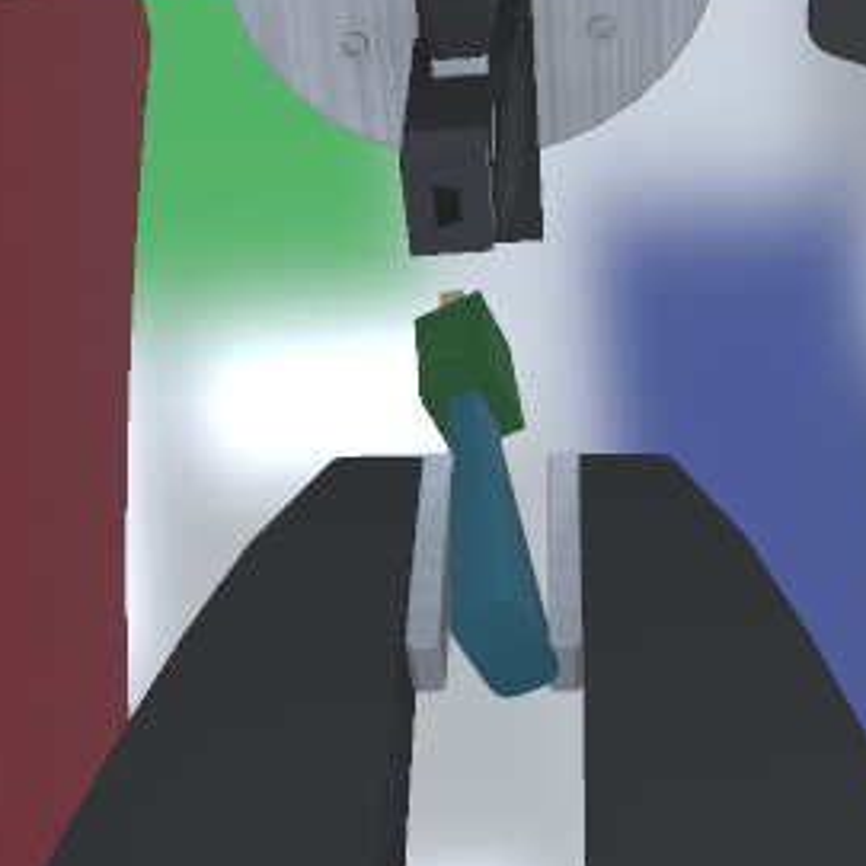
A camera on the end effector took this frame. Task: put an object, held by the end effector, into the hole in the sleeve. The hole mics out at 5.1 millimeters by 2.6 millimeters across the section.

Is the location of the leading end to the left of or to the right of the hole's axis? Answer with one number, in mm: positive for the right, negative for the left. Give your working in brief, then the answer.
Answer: Leading end at (458, 306), hole at (447, 206)
Gap along the axis ≈ 12.3 mm
Pushed straight in, it lands at (460, 238)
Its miss has a component of 13.9 px to the right
Scale that way ≈ 10.0 px/mm
Offset = 13.9 / 10.0 = 1.4 mm
So: 1.4
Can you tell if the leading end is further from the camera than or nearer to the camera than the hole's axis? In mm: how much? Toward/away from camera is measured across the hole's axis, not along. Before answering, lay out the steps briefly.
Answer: Leading end at (458, 306), hole at (447, 206)
Gap along the axis ≈ 12.3 mm
Pushed straight in, it lands at (460, 238)
Its miss has a component of 31.1 px further from the camera
Scale that way ≈ 8.6 px/mm
Offset = 31.1 / 8.6 = 3.6 mm
So: further, 3.6 mm
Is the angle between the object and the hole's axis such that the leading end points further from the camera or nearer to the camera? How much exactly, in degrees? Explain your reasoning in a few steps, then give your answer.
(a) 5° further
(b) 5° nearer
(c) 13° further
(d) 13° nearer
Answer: If it were straight, the object would be seen about 34° from end-on
It's seen about 29° from end-on
Its rear end leans 34 - 29 = 5° nearer to the camera, so its leading end points further from the camera
So: a
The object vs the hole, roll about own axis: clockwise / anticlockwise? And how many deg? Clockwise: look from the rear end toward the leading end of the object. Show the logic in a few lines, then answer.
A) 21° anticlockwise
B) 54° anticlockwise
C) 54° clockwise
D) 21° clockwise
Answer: Across its leading end, its midline runs from (449, 310) to (468, 301)
Matched to the hole, that would run from (448, 307) to (469, 305)
So it's rolled about 21° anticlockwise
So: A
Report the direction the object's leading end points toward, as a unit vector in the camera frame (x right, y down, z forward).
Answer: [-0.15, -0.58, 0.80]
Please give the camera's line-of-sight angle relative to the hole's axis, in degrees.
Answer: 30°
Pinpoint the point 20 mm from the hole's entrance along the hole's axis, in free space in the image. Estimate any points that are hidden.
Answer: (443, 321)
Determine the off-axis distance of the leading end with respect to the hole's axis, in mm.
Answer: 3.9 mm
